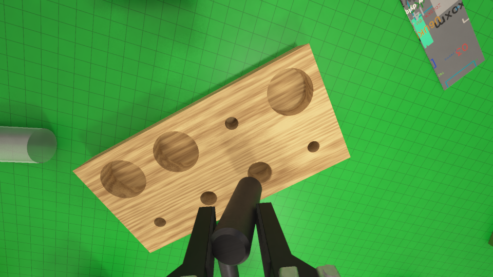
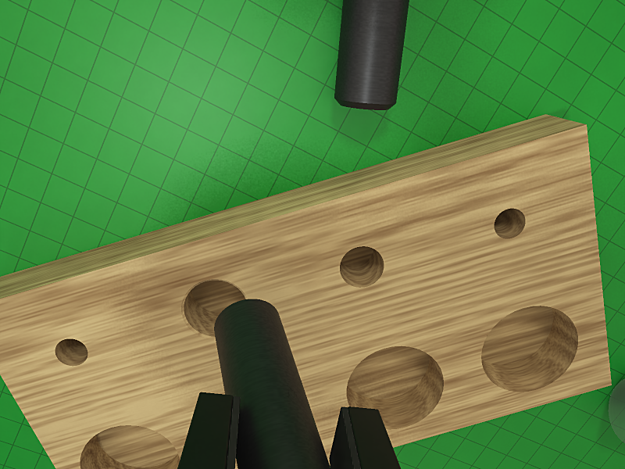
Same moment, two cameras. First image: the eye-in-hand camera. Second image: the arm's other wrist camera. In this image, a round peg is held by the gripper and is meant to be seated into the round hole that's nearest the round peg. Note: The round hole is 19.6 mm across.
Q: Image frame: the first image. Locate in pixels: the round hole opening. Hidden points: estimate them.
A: (259, 173)
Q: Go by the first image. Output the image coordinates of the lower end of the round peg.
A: (249, 187)
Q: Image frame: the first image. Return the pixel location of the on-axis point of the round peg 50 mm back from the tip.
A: (236, 226)
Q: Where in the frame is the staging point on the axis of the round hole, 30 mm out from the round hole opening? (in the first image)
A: (266, 195)
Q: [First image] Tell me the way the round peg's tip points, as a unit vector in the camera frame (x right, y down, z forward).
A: [0.15, -0.17, 0.97]
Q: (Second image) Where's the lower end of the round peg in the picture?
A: (246, 320)
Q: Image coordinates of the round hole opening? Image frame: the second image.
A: (215, 310)
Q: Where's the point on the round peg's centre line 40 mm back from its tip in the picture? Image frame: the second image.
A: (275, 437)
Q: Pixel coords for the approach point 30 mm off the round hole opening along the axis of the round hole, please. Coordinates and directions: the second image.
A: (204, 365)
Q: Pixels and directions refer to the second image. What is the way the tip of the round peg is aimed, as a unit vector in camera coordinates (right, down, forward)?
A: [-0.27, -0.52, 0.81]
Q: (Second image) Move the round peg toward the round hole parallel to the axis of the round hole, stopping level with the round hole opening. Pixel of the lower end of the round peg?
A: (247, 300)
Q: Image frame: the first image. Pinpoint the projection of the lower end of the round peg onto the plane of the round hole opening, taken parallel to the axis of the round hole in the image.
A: (248, 178)
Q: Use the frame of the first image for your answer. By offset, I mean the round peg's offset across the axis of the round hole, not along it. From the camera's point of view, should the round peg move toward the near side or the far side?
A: Toward the near side.
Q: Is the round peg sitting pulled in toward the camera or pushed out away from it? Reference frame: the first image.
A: Pushed out away from the camera, 2.7 mm.
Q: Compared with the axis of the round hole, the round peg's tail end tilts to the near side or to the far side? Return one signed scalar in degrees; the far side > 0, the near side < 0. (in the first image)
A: -12
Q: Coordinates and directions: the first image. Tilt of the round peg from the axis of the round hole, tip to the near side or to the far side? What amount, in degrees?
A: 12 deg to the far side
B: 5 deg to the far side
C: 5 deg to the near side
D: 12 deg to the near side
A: A
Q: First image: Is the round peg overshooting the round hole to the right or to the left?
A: left
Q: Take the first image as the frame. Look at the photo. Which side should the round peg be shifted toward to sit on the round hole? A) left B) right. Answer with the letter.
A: B
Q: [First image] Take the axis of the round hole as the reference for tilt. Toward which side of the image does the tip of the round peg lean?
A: Right
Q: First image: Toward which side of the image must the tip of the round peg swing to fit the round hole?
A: Left
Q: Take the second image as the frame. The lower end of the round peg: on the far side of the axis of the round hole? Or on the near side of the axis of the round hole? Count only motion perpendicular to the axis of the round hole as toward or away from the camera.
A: Near side
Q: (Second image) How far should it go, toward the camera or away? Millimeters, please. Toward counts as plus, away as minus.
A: -4.5 mm
